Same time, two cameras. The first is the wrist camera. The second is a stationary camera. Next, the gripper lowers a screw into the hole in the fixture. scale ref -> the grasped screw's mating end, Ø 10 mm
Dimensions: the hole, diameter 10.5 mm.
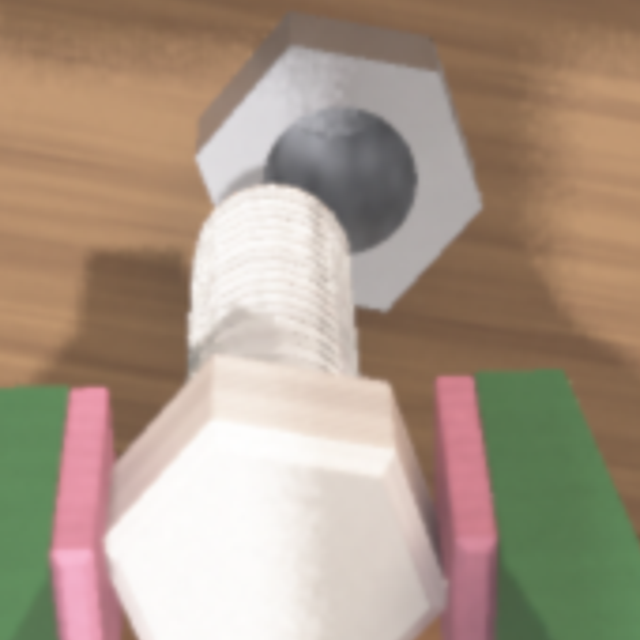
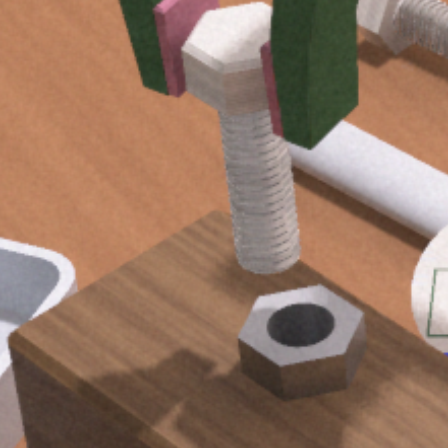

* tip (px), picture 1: (271, 256)
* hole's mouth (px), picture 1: (340, 182)
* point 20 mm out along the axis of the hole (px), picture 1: (349, 302)
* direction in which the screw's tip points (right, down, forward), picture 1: [-0.03, -0.57, 0.82]
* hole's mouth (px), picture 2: (300, 324)
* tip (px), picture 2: (268, 255)
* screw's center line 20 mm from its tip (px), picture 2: (256, 151)
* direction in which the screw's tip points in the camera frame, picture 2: [0.03, 0.76, 0.65]
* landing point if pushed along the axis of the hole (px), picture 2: (275, 315)
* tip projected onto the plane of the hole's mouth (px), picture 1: (270, 187)
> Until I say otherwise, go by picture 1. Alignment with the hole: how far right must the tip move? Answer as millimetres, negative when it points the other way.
+4.7
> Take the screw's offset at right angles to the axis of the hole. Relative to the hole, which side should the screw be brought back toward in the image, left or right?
Right
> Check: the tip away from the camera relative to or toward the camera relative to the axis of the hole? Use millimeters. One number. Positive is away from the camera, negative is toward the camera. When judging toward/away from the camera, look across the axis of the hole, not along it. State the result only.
+0.1
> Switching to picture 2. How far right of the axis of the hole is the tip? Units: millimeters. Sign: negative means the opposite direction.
-3.7
